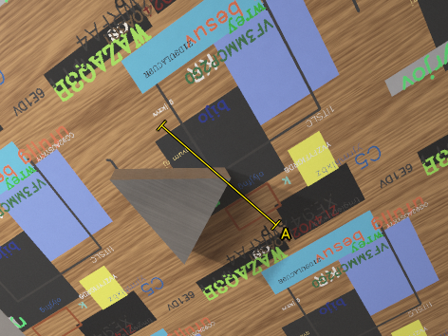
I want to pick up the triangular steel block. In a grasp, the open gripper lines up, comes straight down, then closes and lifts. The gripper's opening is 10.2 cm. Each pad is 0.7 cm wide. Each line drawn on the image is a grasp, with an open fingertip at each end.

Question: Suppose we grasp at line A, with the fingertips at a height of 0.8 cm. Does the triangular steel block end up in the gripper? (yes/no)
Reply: no
